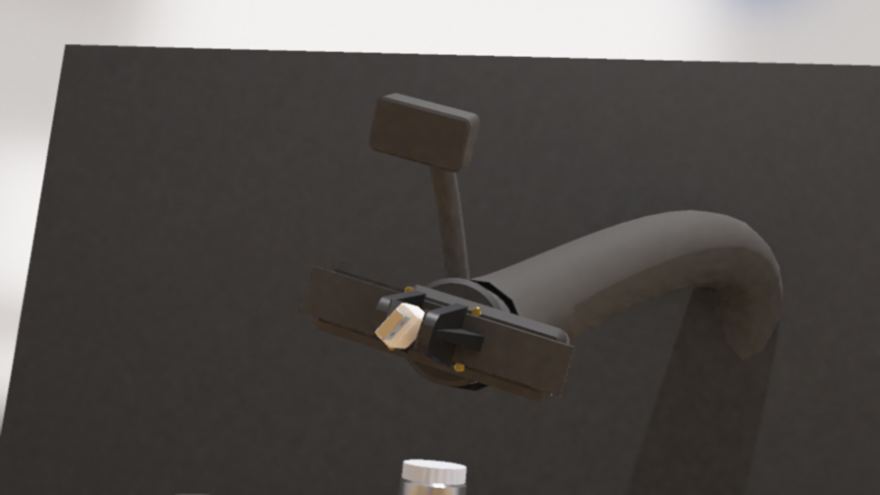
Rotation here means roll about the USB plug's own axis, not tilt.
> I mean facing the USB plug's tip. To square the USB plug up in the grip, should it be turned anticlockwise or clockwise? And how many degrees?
26 degrees anticlockwise

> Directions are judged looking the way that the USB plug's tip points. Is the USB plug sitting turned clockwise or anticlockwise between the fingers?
Anticlockwise
